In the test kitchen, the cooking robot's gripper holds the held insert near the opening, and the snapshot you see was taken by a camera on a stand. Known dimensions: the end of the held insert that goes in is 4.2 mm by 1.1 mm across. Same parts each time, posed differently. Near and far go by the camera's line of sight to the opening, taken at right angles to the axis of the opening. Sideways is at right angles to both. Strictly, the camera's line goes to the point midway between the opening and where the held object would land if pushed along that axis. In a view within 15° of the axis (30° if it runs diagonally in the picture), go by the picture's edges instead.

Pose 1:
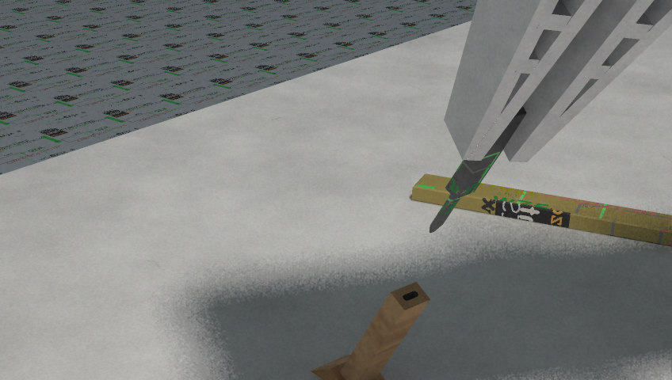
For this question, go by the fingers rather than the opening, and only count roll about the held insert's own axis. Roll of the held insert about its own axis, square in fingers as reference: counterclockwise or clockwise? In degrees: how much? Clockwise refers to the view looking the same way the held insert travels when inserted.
23° counterclockwise
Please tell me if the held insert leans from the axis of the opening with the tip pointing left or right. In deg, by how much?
1° left

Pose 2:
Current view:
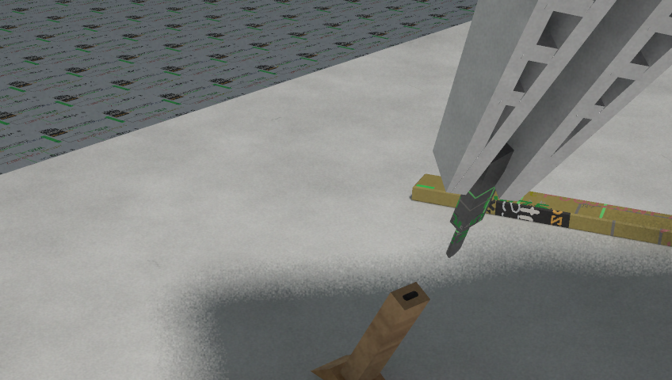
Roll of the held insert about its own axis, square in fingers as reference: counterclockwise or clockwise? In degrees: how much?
30° counterclockwise
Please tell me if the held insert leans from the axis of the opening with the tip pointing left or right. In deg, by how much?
6° right
